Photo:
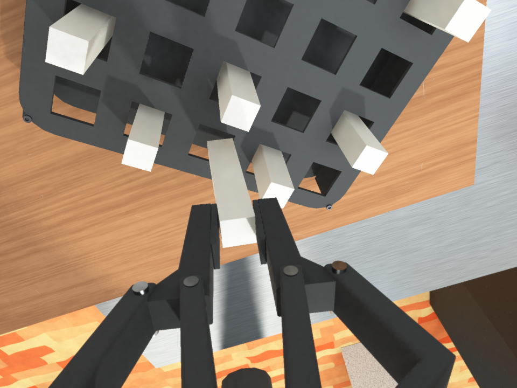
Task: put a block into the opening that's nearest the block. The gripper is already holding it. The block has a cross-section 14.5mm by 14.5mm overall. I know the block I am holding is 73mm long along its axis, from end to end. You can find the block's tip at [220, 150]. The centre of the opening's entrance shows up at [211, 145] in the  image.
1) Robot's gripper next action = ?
Swing the block's tail end 3° to the left and 2° further from the camera, pivoting on its leading end. Turn it 26° clockwise, as seen from its tail end. Shift the block 5.3 mm to the left. Then slide it straight in.
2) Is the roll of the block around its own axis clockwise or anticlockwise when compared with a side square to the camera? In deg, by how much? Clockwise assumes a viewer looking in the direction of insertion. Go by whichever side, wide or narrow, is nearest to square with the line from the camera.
6° clockwise
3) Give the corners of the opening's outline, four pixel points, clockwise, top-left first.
[199, 123], [235, 135], [222, 165], [187, 155]
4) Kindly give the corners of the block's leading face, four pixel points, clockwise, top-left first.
[206, 140], [232, 138], [234, 160], [209, 163]
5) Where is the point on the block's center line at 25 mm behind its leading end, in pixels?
[225, 173]
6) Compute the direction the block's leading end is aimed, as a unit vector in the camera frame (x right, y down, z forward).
[-0.18, -0.56, 0.81]
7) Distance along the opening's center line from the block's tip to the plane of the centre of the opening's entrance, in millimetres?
11.1 mm
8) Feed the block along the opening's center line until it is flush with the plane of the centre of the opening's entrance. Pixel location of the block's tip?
[220, 141]
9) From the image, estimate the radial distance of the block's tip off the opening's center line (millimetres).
5.8
